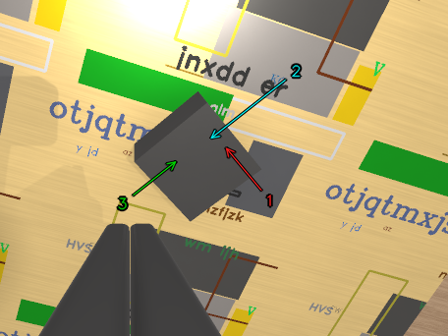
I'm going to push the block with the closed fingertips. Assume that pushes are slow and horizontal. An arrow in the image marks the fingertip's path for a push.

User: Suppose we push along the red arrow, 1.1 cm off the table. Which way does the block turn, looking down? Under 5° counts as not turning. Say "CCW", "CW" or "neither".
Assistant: CCW
